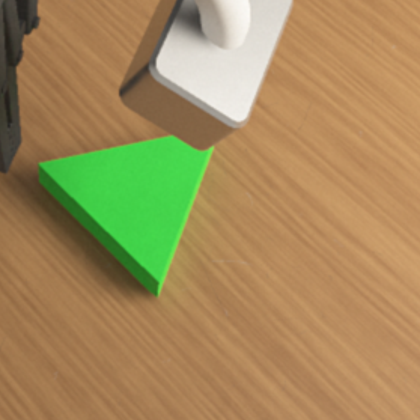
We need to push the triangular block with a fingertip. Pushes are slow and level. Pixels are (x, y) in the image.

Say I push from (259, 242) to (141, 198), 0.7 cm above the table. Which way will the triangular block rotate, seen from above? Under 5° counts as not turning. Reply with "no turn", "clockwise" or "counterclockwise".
no turn
